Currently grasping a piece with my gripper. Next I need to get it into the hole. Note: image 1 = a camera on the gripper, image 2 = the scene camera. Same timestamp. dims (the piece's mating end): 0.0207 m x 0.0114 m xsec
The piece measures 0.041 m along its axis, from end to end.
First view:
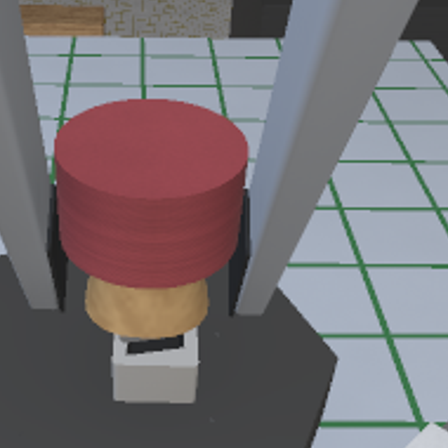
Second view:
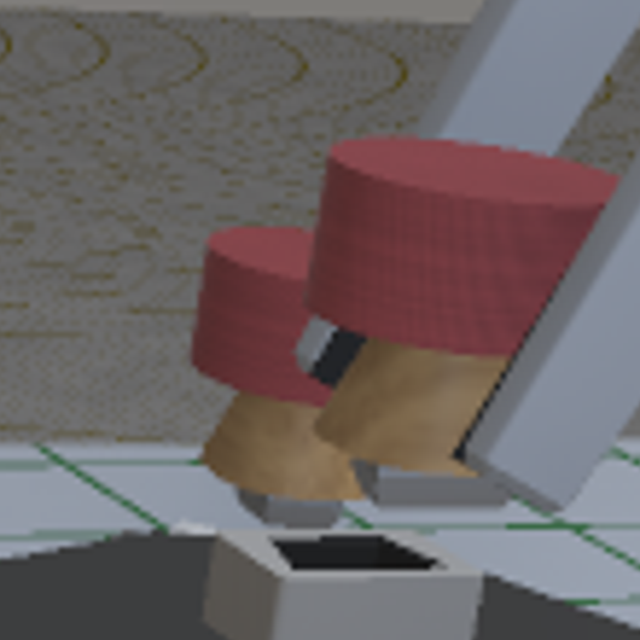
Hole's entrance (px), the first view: (155, 323)
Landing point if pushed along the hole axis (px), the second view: (410, 557)
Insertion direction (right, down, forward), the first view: [-0.02, 0.72, 0.69]
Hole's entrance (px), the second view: (349, 552)
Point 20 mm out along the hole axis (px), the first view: (158, 252)
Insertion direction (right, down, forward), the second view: [-0.10, 0.92, 0.38]
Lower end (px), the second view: (421, 497)
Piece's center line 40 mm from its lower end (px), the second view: (480, 182)
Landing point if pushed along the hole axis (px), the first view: (145, 344)
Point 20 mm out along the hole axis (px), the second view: (376, 398)
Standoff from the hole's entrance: 8 mm
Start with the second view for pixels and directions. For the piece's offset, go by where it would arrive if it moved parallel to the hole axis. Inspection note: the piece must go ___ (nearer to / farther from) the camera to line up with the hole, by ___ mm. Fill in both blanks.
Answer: Nearer to, 2 mm
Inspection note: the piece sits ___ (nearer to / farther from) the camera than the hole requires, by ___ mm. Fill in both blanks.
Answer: Farther from, 2 mm
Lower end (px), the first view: (146, 317)
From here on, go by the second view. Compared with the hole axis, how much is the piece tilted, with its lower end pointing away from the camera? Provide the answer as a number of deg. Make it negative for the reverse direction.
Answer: 0
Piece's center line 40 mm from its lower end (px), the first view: (151, 150)
